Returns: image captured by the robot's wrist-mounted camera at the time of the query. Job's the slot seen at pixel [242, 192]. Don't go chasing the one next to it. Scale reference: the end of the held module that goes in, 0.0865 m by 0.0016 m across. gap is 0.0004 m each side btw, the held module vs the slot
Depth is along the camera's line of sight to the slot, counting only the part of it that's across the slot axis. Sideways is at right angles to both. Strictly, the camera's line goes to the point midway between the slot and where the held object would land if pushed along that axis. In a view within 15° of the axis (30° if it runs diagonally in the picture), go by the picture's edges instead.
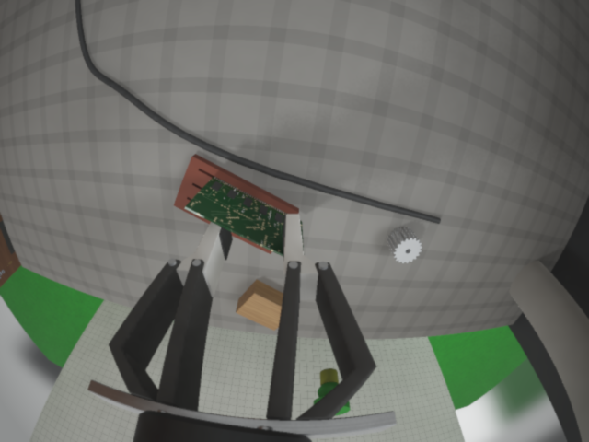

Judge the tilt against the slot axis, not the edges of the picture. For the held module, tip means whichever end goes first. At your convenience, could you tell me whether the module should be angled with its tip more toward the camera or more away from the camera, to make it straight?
Toward

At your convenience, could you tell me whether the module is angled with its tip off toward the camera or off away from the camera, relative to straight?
Away

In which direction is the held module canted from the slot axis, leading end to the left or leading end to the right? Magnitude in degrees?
right, 1°

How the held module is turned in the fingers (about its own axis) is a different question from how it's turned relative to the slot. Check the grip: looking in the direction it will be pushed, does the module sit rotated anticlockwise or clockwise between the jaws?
It sits rotated clockwise between the jaws.

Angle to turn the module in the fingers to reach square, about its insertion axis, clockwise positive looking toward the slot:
-30°

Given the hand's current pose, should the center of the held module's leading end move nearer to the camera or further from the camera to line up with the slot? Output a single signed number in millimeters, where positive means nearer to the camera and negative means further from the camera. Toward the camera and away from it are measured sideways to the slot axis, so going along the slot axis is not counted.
0.7
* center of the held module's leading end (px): [258, 199]
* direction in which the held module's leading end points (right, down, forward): [0.00, -0.46, 0.89]
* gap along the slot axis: 0.8 mm
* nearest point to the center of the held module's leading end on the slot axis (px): [242, 192]
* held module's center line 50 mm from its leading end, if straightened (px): [248, 229]
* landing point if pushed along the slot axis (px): [258, 199]
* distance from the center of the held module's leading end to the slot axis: 14.5 mm
